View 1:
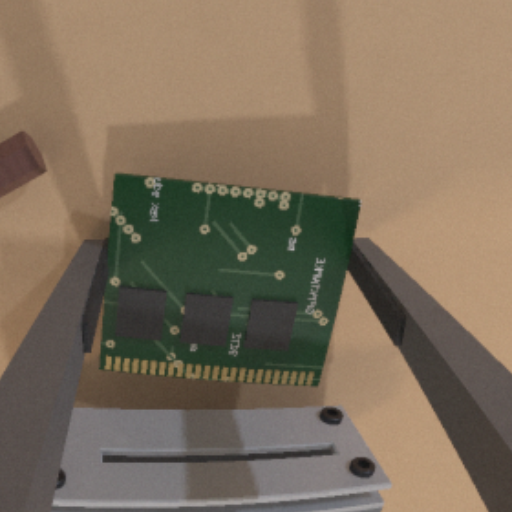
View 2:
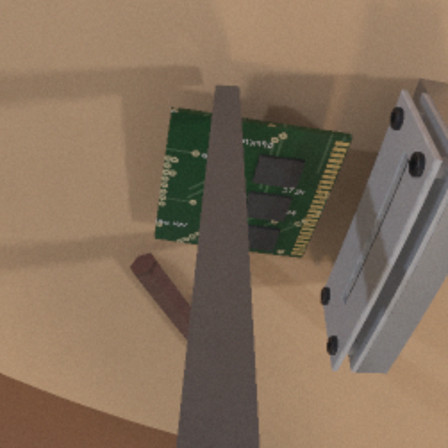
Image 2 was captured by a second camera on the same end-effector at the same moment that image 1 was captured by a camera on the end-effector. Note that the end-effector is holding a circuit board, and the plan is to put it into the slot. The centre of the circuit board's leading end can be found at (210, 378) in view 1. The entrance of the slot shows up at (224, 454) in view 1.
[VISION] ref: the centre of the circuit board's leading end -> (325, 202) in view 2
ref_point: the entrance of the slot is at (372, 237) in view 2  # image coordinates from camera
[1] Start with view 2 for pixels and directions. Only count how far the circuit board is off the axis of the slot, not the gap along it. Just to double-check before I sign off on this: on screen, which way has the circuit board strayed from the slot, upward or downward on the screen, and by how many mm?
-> Upward, 7.8 mm

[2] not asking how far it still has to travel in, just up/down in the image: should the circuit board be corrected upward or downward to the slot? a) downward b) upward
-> a

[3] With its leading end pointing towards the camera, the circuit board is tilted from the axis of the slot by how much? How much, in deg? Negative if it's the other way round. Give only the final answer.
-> 0

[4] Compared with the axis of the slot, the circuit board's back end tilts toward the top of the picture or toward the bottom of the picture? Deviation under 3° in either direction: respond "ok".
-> ok

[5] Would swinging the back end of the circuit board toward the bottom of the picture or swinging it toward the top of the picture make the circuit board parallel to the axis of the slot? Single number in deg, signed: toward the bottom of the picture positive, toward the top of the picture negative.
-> 0

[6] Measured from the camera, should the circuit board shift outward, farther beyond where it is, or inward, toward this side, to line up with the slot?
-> Inward

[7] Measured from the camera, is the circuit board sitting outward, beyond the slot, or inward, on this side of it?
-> Outward

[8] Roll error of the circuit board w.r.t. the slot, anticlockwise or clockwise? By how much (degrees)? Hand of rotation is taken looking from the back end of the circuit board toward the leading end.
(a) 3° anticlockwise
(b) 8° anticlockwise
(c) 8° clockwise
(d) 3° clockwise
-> c
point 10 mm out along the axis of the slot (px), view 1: (232, 419)
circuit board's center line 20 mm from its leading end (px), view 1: (223, 301)
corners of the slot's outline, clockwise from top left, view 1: (101, 449), (331, 443), (337, 453), (102, 460)
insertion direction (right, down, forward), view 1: [-0.12, 0.96, 0.27]
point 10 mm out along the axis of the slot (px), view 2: (335, 233)
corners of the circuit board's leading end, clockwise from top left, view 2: (351, 135), (352, 139), (302, 256), (302, 252)
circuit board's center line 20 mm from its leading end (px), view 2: (254, 193)
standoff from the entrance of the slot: 10.5 mm
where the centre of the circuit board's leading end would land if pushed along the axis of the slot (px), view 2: (361, 206)
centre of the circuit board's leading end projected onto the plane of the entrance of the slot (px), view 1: (204, 415)

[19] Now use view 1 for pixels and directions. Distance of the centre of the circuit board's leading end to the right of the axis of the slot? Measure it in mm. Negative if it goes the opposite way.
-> -6.3
